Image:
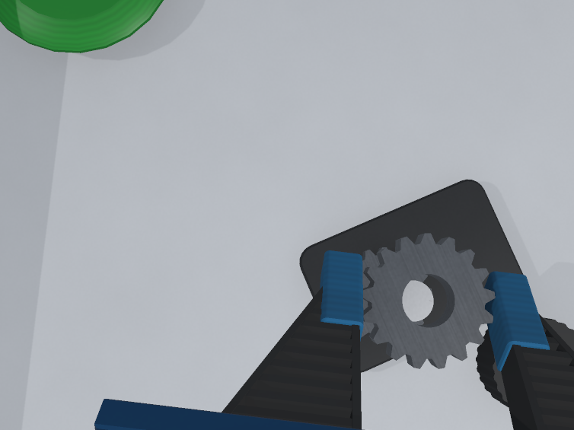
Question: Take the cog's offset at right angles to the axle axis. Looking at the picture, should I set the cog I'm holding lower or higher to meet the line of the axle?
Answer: lower
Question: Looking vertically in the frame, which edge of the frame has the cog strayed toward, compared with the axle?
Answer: The top edge
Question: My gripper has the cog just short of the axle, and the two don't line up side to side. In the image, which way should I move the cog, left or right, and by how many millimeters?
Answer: Left, 0.8 mm
